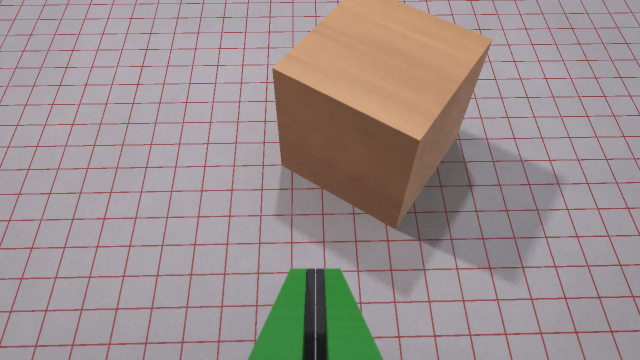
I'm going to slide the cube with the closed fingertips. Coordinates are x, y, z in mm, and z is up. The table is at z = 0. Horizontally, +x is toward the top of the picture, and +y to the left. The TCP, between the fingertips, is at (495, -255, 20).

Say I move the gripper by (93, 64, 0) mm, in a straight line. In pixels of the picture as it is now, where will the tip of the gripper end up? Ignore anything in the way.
(112, 17)

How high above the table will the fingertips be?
20 mm

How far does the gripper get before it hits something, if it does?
All the way

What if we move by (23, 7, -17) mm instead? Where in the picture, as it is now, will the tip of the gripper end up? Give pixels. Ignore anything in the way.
(291, 244)
